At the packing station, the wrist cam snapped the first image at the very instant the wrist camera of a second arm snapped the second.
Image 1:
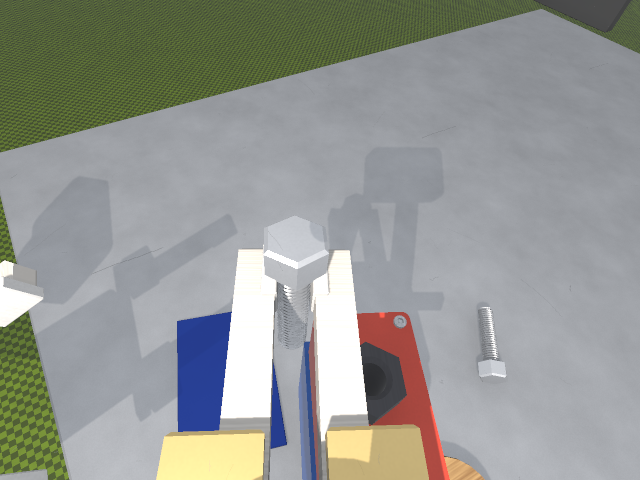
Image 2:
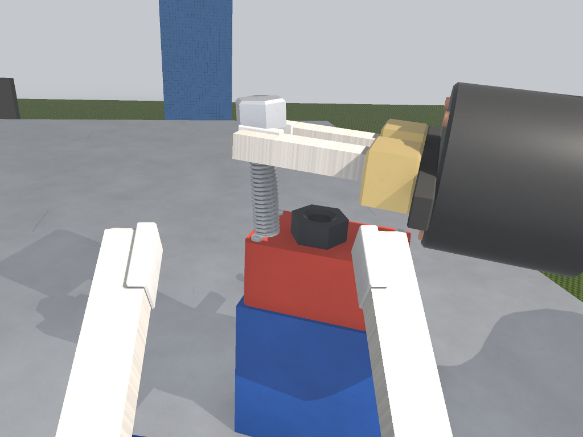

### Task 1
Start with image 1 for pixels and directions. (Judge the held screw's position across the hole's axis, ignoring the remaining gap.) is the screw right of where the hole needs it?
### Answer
no
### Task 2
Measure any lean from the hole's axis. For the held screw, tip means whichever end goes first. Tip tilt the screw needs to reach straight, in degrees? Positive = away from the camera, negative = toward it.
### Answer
+5°
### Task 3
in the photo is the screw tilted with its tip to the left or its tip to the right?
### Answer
right
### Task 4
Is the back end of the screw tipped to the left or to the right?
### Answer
left
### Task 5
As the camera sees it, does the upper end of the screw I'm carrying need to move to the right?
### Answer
Yes
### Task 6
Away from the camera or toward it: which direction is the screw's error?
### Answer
Away from the camera.
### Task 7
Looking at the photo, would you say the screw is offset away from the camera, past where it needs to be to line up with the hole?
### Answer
Yes
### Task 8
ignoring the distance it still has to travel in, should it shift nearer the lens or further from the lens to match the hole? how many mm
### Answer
nearer the lens, 5.7 mm
